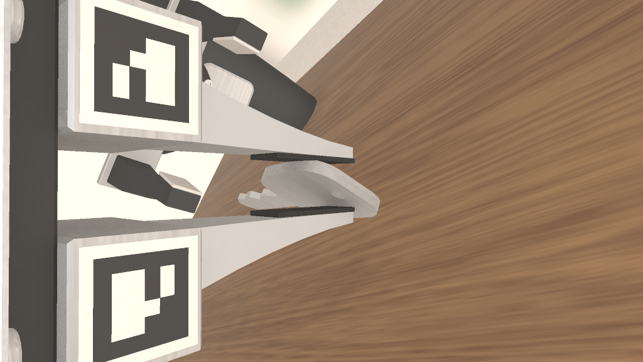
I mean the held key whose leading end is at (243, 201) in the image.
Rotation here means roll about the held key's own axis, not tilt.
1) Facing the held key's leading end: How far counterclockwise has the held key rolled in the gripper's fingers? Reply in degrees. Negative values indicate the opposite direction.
27
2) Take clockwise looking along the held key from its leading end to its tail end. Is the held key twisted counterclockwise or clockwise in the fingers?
Counterclockwise
